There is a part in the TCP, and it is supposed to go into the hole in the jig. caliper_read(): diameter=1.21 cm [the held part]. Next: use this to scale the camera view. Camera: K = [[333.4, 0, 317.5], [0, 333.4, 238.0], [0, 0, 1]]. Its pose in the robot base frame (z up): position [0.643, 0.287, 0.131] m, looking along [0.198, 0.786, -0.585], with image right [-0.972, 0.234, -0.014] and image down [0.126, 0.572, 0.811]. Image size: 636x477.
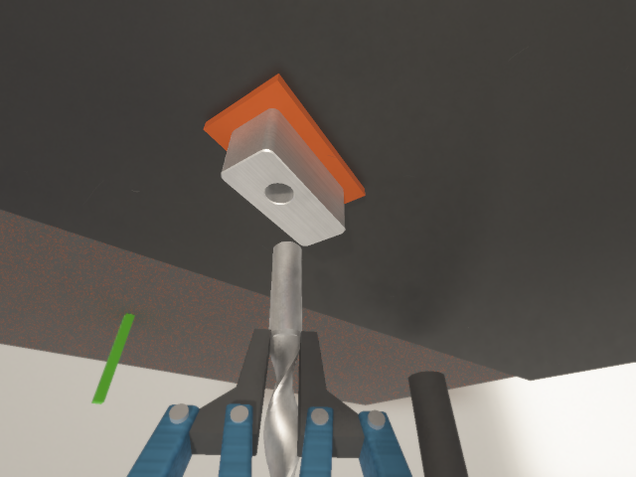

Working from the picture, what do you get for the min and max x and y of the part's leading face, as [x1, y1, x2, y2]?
[276, 241, 298, 254]
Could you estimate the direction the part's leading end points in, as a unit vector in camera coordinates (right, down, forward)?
[-0.04, -0.80, 0.60]
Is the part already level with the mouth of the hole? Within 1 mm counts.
No
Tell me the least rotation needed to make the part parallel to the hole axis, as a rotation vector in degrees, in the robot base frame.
[0, 3, 0]
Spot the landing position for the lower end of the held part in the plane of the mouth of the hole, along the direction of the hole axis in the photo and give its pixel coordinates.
(290,215)
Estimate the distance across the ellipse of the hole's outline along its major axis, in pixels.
29 px
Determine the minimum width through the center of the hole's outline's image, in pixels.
20 px
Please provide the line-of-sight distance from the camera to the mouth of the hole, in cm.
14.6 cm
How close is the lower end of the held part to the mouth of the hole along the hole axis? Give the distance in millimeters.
18.3 mm
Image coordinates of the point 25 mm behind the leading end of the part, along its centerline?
(286,300)
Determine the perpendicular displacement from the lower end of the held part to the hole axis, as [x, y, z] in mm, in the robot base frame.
[0.3, -14.4, 0.0]
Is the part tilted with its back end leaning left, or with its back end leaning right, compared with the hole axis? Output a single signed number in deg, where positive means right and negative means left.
2.7
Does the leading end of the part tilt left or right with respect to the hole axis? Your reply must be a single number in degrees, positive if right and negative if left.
-2.7
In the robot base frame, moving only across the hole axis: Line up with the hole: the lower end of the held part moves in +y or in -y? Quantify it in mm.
-y, 14.4 mm
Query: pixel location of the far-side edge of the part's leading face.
(286,254)
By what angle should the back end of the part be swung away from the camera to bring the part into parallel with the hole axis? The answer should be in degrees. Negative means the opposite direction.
1.3
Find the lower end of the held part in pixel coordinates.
(287,247)
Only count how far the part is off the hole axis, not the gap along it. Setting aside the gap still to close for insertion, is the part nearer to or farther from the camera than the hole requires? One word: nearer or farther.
farther
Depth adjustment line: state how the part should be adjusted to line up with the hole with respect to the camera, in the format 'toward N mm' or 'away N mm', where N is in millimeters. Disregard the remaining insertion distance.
toward 13.2 mm
